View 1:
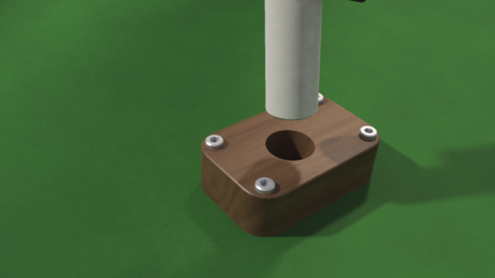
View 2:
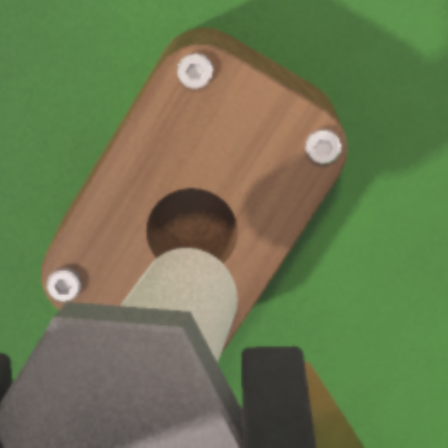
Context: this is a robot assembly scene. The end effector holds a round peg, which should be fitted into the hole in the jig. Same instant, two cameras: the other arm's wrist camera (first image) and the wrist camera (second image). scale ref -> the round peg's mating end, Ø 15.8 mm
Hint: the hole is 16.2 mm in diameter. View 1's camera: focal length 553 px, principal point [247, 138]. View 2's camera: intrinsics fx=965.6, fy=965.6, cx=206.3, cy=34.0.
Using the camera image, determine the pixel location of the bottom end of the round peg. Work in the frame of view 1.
[291, 110]

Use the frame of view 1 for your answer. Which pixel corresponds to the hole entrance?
[290, 144]

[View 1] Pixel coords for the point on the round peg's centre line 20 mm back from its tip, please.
[292, 47]

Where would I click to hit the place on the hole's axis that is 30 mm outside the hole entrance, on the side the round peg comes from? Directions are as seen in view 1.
[299, 64]

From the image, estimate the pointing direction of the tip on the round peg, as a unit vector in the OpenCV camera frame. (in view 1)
[0.02, 0.89, 0.46]

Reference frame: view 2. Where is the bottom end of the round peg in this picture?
[189, 295]

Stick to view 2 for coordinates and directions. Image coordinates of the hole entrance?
[192, 231]

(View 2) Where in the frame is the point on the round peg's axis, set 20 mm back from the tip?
[165, 339]

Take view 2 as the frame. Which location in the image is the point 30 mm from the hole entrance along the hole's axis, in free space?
[183, 311]

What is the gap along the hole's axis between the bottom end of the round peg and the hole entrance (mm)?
16.2

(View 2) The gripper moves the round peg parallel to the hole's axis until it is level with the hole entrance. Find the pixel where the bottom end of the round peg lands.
[193, 254]

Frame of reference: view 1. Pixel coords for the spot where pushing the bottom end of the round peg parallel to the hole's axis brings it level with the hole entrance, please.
[286, 152]

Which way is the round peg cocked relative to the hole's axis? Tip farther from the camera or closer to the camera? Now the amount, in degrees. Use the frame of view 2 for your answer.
7 degrees farther

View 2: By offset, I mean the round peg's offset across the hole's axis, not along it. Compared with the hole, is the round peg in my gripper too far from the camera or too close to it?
It's too far from the camera.

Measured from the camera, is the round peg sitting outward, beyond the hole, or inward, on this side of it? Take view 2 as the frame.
Outward

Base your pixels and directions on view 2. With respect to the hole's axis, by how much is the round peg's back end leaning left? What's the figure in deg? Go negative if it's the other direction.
8

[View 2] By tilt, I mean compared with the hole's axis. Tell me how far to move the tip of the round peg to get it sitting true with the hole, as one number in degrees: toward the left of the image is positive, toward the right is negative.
8°
